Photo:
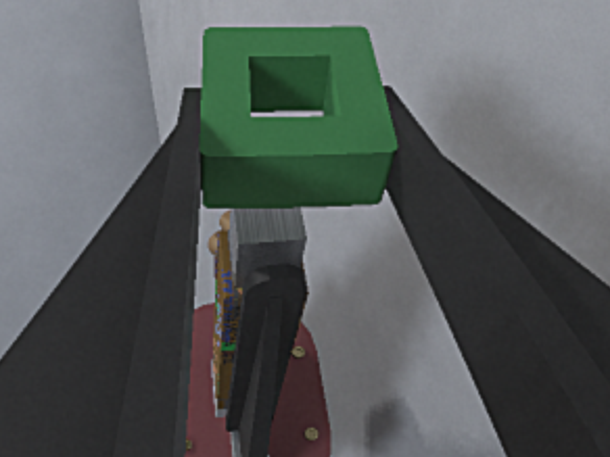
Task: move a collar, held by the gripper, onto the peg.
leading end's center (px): x=287, y=140
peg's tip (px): x=268, y=213
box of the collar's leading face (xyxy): [201, 81, 383, 209]
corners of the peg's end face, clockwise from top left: x=231, y=189, x=296, y=185, x=307, y=238, x=238, y=243
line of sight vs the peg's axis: 35.1°
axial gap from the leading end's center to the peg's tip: 22.9 mm
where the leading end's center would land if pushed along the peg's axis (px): x=277, y=209

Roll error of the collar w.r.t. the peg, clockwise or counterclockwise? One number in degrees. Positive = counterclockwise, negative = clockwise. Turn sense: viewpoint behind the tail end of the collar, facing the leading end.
-4.7

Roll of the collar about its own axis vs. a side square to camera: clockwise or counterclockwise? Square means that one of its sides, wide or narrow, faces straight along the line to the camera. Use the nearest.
counterclockwise

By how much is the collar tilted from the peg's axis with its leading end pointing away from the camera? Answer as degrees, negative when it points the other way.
0.4

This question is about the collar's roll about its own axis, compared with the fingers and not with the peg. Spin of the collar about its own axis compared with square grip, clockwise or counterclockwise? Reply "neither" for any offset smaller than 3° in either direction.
neither

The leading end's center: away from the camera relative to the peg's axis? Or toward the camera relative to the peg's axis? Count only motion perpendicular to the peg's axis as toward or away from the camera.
away

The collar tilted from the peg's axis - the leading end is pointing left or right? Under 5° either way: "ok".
ok
